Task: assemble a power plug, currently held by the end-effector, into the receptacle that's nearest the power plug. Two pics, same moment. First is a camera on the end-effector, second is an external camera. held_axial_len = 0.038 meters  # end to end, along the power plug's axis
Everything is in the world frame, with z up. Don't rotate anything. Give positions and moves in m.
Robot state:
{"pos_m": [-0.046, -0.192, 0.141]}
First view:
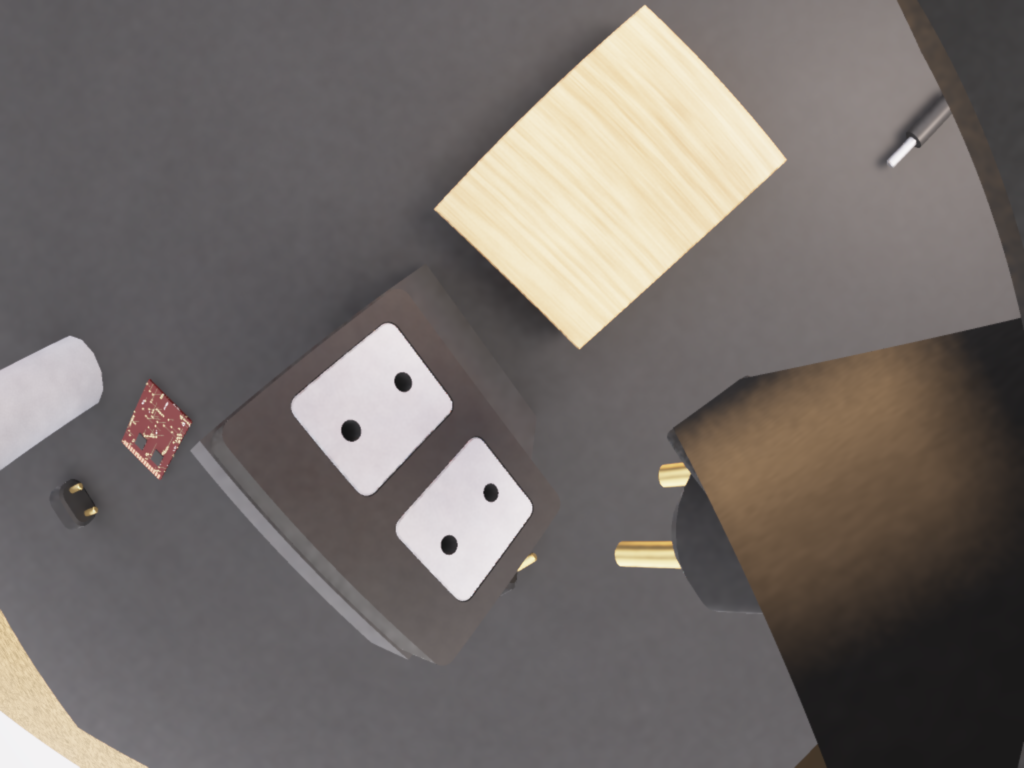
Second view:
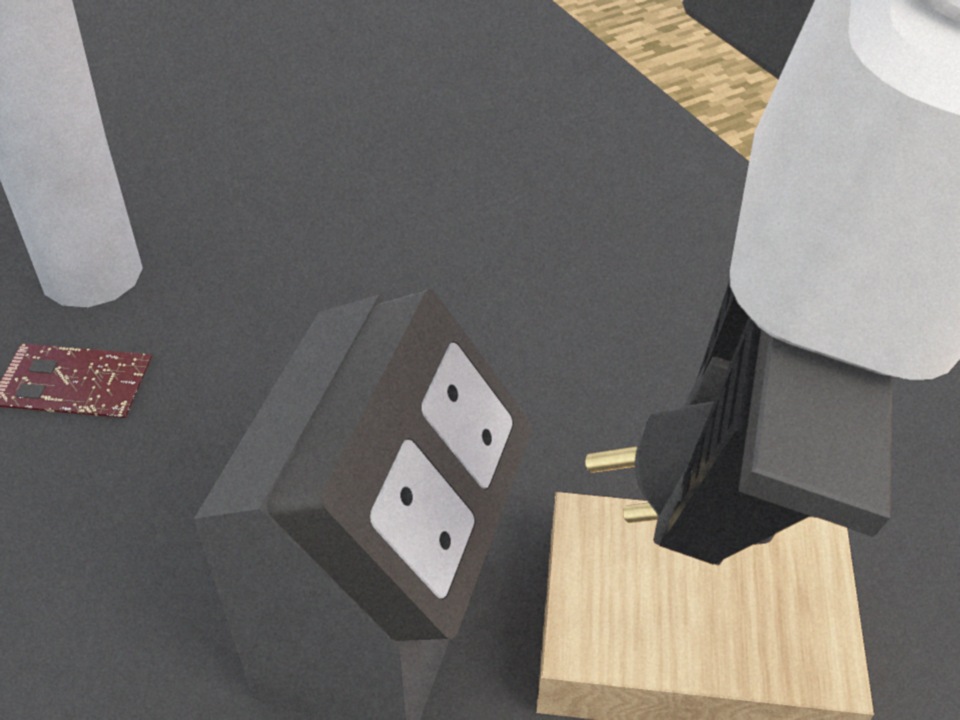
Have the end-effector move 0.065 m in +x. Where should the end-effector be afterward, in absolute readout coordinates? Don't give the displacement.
[0.019, -0.192, 0.141]
